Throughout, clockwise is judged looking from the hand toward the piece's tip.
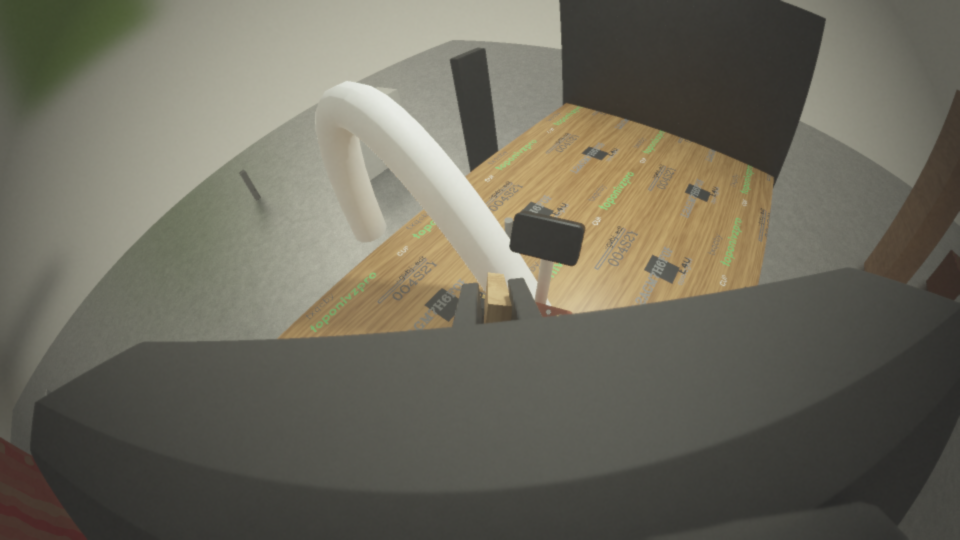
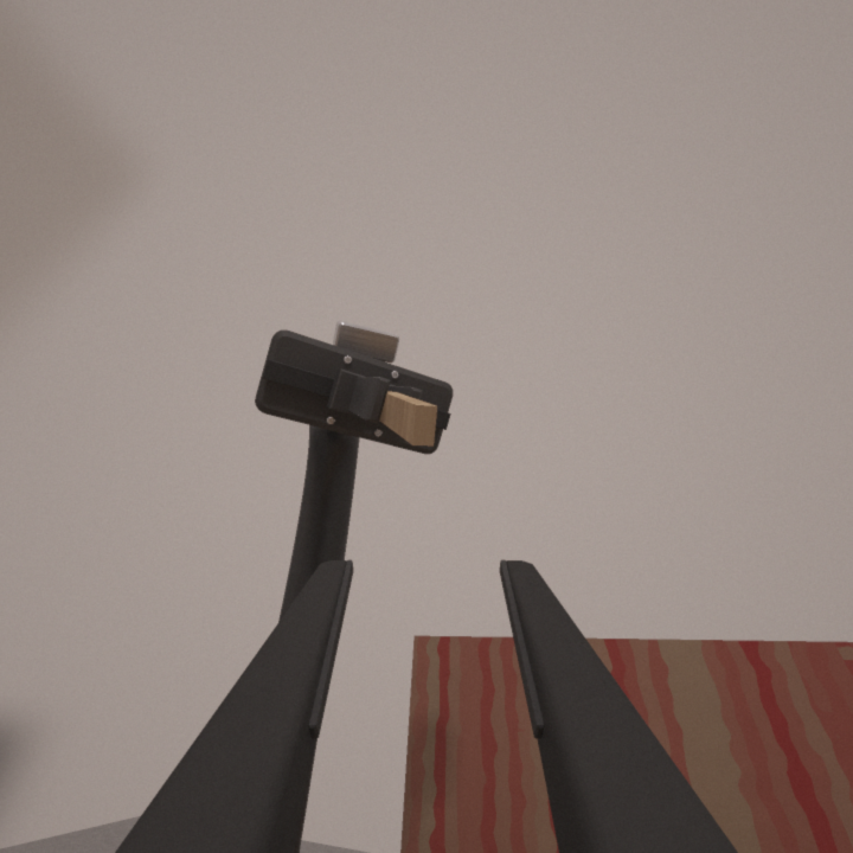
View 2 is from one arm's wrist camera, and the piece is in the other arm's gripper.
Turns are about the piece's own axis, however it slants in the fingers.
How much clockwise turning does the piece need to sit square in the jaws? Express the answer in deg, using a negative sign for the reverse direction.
-12
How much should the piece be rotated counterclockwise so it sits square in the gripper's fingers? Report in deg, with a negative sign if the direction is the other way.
+12
